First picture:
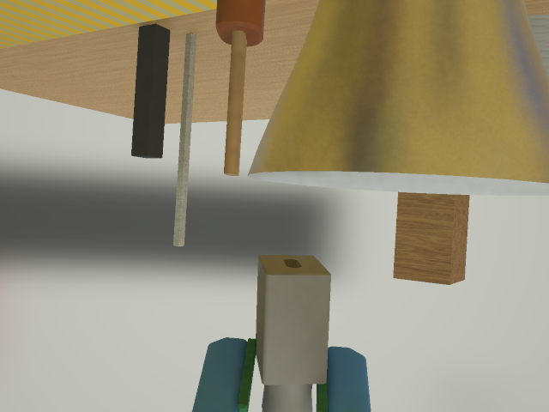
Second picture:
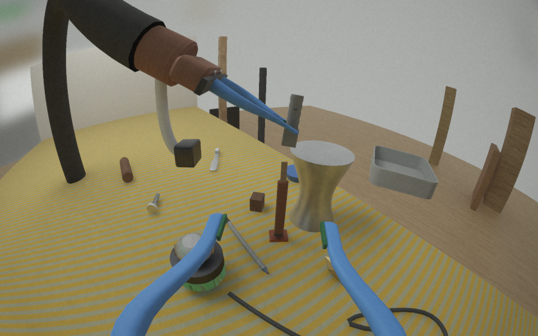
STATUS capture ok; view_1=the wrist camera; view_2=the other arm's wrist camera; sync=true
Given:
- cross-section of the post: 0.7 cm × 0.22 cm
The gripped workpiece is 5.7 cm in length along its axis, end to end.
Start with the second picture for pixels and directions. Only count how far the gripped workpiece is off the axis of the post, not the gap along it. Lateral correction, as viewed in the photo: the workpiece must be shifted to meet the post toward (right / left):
Left
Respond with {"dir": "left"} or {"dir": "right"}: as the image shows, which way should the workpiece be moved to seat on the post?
{"dir": "left"}
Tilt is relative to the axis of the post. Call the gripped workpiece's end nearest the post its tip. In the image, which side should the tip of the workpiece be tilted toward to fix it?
Right
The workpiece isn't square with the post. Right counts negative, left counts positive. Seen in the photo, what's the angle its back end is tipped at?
-6°
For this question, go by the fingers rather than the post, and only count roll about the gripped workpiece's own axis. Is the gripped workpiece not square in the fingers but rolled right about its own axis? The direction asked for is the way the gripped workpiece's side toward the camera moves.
No
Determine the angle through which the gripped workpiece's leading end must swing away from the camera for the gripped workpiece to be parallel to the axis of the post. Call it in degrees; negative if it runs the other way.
2
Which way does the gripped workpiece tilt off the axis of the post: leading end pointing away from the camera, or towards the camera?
Towards
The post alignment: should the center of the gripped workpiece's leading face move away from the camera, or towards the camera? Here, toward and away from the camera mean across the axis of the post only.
Towards
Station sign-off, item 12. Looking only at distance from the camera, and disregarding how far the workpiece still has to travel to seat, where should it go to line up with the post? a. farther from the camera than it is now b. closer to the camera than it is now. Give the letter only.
b
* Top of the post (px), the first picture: (231, 174)
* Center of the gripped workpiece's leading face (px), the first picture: (292, 263)
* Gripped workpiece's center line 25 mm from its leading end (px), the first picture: (287, 392)
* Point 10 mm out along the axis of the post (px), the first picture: (228, 231)
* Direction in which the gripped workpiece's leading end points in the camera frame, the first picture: [0.03, -0.99, -0.10]
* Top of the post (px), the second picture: (284, 161)
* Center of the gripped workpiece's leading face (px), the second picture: (288, 145)
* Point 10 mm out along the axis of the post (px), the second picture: (285, 153)
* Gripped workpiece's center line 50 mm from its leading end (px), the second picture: (296, 101)
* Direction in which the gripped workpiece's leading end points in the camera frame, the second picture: [-0.14, 0.90, 0.42]
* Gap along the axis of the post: 15.5 mm
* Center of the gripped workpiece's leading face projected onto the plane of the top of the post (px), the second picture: (287, 157)
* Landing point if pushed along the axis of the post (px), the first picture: (297, 180)
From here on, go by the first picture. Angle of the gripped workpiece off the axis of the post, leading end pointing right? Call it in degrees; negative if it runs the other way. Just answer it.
-2
